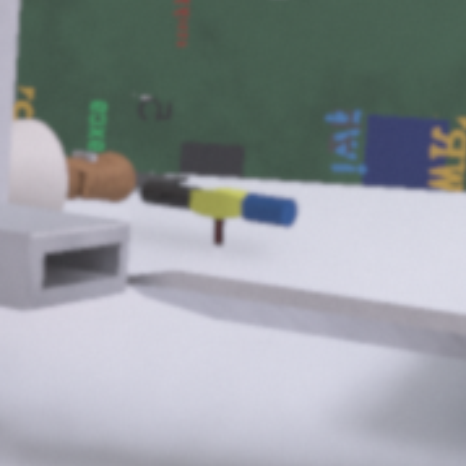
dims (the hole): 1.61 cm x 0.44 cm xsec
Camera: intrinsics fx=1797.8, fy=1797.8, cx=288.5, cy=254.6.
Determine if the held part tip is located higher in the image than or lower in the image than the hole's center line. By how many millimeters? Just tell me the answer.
1.4 mm lower
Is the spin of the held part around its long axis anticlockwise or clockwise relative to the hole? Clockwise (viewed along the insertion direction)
Clockwise
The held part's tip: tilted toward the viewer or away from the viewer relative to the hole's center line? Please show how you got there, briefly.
Tip at [136, 286]
30 mm back along its center line: [367, 322]
If it were straight, that would be at [357, 323]
The difference has a component of 9.9 px away from the viewer
At about 3.71 px/mm, that's 9.9 / 3.71 = 2.7 mm
Its rear end leans asin(2.7 / 30) = 5° that way, so its tip points toward the viewer
Answer: Toward
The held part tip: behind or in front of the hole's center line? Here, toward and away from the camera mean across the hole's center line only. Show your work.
Tip at [136, 286], hole at [82, 265]
Gap along the axis ≈ 5.6 mm
Pushed straight in, it lands at [98, 279]
Its miss has a component of 17.7 px away from the viewer
Scale that way ≈ 4.6 px/mm
Offset = 17.7 / 4.6 = 3.8 mm
Answer: Behind
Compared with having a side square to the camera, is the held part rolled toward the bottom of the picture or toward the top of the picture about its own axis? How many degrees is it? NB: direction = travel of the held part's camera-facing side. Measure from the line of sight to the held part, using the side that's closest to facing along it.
12° up
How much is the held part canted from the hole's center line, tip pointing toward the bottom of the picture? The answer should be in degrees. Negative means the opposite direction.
+1
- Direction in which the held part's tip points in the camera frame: [-0.91, -0.13, 0.38]
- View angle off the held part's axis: 63°
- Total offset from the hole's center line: 4.1 mm
